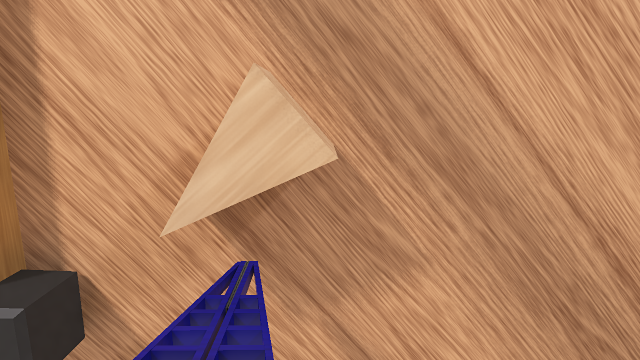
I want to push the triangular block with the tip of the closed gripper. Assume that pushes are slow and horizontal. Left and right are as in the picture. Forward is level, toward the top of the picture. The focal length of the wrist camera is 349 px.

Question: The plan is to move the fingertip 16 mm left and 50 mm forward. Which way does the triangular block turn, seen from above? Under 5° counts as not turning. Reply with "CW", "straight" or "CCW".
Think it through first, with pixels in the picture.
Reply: The push goes from (248, 265) to (203, 153).
In the picture, it goes mostly up.
The center of mass is at (258, 148). Projected to the push's height, it's at (254, 151).
The push's line passes left of the center of mass.
Pushing up, left of the center of mass, turns it clockwise.
Answer: CW

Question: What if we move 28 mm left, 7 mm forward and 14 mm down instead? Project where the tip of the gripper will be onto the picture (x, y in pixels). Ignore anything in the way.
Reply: (195, 239)

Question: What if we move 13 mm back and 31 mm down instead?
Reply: (260, 261)

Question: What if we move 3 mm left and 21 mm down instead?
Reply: (249, 246)

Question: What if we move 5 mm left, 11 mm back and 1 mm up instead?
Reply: (238, 288)

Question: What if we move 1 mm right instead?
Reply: (250, 265)
